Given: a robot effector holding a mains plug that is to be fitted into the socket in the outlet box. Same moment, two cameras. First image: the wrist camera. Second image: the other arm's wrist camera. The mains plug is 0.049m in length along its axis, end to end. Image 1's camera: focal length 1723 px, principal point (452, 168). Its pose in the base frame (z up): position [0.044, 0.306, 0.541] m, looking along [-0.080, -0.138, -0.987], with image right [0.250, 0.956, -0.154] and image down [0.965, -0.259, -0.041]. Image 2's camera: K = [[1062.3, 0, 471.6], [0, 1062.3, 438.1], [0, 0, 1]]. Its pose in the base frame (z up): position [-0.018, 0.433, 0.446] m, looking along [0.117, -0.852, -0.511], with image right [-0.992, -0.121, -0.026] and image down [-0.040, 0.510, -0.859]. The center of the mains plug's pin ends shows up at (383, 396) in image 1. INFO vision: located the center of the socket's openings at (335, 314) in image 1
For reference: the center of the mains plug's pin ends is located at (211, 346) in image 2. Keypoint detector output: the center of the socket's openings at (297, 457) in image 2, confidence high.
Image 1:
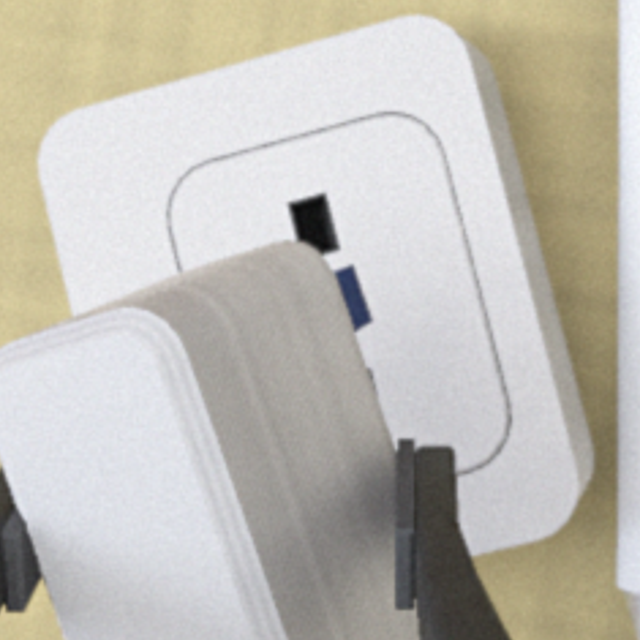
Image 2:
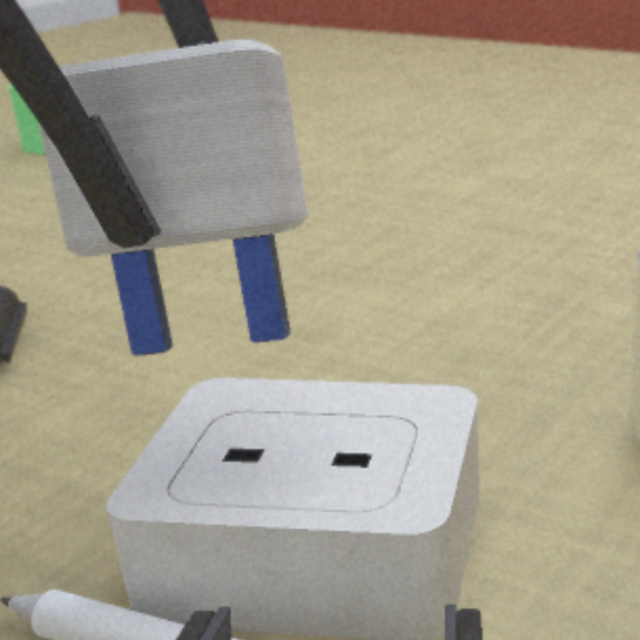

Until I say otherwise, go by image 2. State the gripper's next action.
Tilt the mains plug's rear end 16.8° nearer to the camera, pivoting on its tip. Turn it 2.7° clockwise, as seen from its rear end. Move the mains plug 13 mm to the right and 5 mm further from the camera. Then slide it straight in.
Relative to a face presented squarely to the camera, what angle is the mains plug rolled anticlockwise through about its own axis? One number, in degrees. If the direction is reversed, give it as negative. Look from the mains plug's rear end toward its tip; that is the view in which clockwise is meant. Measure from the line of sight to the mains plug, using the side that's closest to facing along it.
-20.5
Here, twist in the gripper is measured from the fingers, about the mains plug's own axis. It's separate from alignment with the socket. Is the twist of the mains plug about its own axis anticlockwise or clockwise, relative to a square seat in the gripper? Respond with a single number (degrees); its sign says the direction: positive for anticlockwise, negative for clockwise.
20.4
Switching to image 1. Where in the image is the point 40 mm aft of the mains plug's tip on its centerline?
(190, 530)
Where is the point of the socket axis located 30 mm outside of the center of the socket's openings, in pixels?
(272, 326)
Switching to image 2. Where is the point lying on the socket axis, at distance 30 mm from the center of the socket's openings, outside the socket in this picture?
(279, 318)
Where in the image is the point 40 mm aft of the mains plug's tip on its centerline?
(167, 113)
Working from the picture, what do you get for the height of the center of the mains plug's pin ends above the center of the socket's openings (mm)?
28 mm
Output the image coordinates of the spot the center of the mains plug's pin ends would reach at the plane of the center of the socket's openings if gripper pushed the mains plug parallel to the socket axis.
(234, 480)
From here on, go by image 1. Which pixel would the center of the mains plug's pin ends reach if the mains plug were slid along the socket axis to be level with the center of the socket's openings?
(429, 375)
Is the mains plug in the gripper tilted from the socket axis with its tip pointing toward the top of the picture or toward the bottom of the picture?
Up
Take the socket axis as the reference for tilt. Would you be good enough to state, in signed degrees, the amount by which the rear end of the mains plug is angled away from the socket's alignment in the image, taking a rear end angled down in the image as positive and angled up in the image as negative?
+11.2°
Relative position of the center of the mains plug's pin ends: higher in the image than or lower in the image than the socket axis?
Lower
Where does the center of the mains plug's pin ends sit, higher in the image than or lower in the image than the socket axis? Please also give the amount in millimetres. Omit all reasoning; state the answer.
Lower, 7 mm
